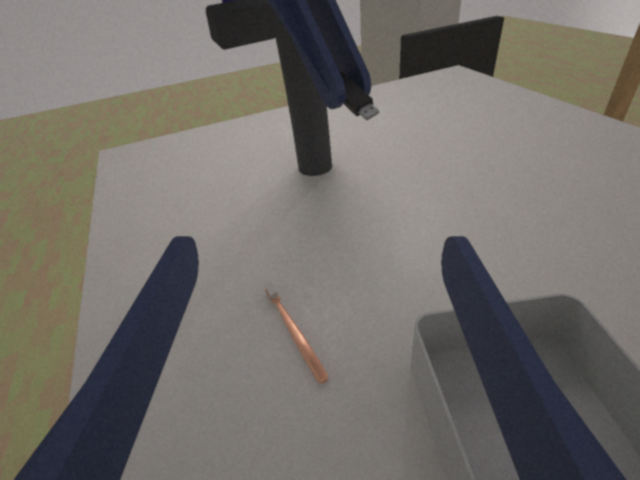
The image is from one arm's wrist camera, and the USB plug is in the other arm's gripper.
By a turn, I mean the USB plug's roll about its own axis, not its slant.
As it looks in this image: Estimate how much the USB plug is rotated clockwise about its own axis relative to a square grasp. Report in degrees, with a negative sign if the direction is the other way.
-16
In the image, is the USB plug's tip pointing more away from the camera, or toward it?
toward
